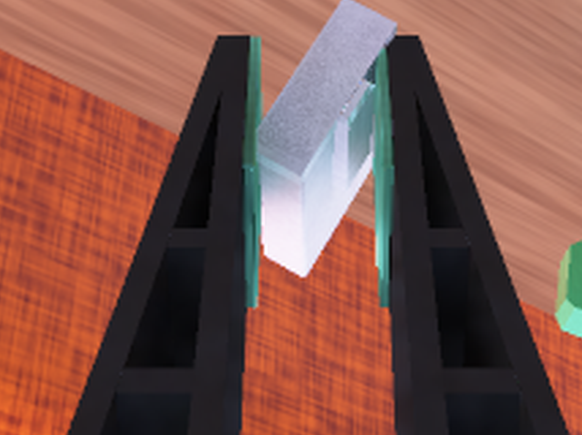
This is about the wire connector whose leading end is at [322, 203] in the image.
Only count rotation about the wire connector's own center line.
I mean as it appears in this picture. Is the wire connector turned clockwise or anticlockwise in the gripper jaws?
clockwise

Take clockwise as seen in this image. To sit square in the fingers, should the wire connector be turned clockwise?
no
